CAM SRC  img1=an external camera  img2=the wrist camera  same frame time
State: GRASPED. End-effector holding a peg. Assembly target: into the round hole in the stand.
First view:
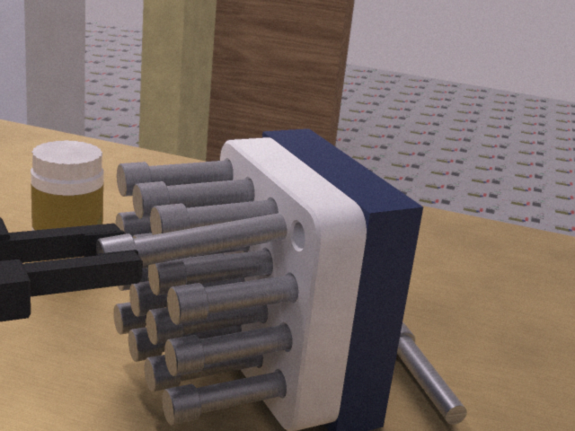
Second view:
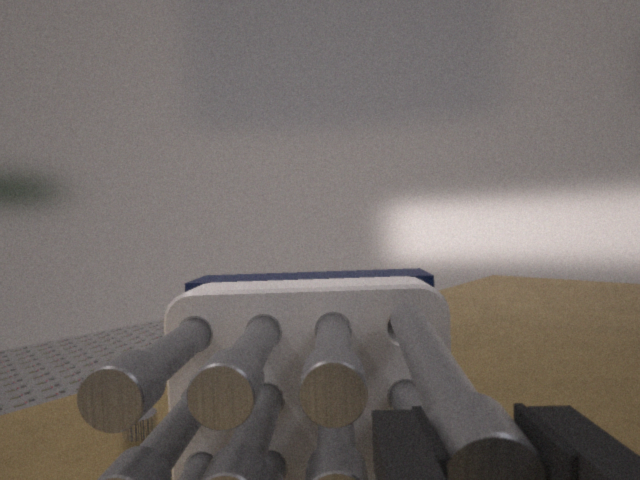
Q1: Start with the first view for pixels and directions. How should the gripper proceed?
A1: Swing the peg's rear end 3 degrees toward the top of the picture and 3 degrees to the near side, pivoting on its leading end. Move the peg 5.1 mm toward the bottom of the picture and 2.5 mm to the far side. Then guide it straight in.
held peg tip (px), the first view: (281, 226)
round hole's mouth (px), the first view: (297, 235)
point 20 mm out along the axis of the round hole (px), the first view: (258, 240)
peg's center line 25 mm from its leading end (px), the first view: (229, 235)
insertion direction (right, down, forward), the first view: [0.89, -0.10, 0.45]
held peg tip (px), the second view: (407, 319)
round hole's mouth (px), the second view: (403, 328)
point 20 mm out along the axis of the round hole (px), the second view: (414, 343)
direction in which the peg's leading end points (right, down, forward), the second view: [0.05, -0.12, 0.99]
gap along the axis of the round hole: 9.0 mm
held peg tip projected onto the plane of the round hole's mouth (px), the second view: (402, 313)
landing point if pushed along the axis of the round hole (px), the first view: (298, 224)
